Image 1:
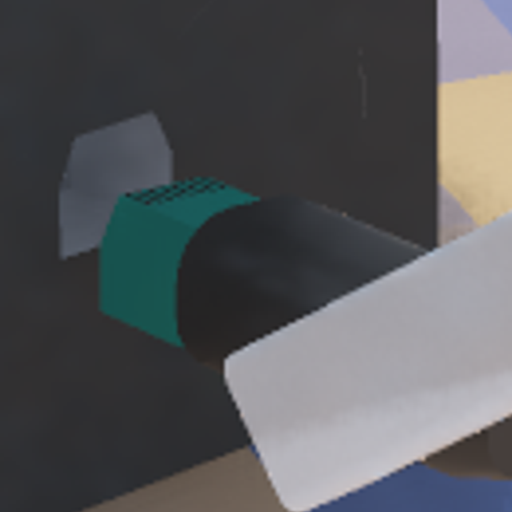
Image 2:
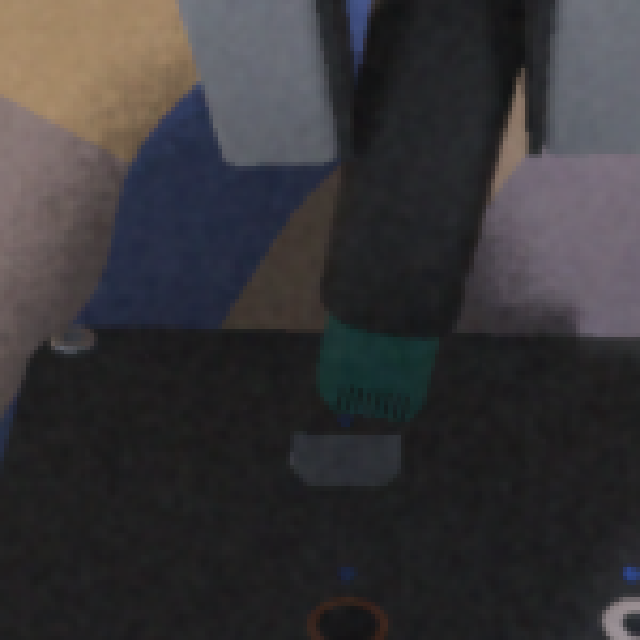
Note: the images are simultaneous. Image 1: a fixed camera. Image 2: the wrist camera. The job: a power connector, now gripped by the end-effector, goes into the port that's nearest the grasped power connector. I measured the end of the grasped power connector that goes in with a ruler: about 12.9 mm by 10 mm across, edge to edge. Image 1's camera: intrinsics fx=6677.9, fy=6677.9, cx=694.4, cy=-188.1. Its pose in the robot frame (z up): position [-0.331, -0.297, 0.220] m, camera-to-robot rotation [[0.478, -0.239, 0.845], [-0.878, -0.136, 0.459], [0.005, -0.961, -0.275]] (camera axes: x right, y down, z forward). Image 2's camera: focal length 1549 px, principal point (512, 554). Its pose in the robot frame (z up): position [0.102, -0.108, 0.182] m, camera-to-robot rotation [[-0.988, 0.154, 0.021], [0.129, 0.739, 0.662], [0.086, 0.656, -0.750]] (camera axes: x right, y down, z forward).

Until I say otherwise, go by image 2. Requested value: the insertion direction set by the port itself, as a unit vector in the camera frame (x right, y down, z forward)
[-0.08, 0.75, 0.65]
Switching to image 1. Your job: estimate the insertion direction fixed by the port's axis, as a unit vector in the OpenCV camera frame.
[-0.76, -0.18, 0.62]
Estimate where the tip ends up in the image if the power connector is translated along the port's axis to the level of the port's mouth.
(93, 219)
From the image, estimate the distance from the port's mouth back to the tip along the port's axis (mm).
8.1 mm
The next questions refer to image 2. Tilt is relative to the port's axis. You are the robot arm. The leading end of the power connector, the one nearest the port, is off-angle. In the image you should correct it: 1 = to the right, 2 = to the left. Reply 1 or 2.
1
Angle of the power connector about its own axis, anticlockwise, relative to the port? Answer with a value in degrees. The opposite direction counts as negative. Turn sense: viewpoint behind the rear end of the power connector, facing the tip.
-2
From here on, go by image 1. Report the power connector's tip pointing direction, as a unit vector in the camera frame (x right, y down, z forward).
[-0.65, -0.21, 0.73]
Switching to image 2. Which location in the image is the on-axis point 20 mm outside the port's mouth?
(348, 321)
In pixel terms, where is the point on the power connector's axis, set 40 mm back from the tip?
(436, 84)
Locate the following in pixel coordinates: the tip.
(370, 393)
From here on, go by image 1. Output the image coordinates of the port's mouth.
(115, 181)
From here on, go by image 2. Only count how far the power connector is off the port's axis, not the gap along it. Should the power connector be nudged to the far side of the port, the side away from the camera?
No
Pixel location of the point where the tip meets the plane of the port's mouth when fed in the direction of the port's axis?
(368, 447)
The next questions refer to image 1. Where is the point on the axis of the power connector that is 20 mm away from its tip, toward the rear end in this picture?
(302, 302)
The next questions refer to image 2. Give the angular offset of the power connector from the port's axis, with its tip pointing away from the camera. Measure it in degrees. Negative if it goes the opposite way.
0
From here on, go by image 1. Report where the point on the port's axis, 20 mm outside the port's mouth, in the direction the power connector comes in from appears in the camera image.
(282, 233)
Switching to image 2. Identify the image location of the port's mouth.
(346, 460)
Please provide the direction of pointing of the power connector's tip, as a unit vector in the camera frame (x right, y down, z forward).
[-0.23, 0.74, 0.63]
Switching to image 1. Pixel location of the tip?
(159, 240)
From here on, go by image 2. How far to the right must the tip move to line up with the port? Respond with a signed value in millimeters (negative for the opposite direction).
-2.7
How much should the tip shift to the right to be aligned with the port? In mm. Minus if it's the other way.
-2.7
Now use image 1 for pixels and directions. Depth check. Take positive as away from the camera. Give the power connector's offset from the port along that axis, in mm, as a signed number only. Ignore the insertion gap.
-1.3
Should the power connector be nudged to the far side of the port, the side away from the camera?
Yes
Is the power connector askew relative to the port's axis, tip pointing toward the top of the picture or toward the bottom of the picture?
up
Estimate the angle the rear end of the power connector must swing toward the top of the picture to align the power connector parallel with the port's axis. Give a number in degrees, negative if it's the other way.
4
